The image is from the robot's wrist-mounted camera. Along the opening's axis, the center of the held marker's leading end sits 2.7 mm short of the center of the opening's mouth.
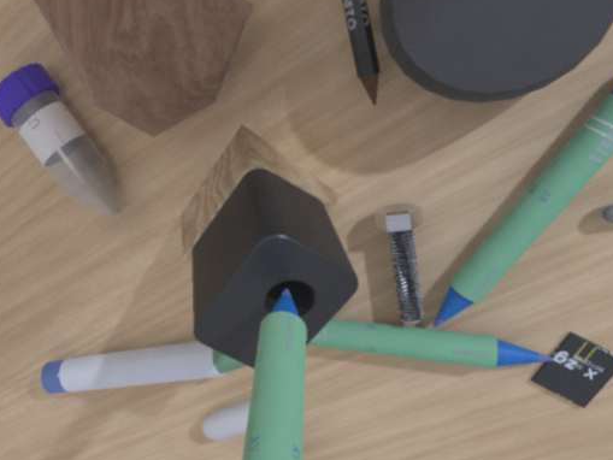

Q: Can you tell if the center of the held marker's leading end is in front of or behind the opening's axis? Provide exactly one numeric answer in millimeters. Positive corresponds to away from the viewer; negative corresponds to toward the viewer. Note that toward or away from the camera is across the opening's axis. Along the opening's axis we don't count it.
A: -7
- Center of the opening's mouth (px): (290, 301)
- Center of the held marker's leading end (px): (286, 290)
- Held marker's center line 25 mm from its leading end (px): (282, 340)
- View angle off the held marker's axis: 36°
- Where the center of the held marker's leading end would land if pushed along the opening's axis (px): (285, 285)
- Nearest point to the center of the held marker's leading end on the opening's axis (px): (291, 306)
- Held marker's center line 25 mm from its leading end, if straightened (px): (299, 340)
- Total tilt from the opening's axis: 11°
